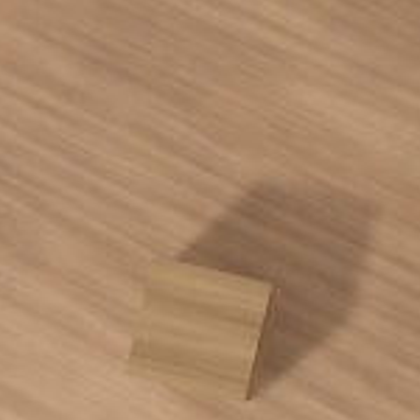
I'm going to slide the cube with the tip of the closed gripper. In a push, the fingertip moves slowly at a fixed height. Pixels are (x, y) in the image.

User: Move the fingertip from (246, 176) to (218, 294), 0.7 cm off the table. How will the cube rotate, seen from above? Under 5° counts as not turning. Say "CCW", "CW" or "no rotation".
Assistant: no rotation

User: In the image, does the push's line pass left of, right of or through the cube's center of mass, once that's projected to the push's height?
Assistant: Through it
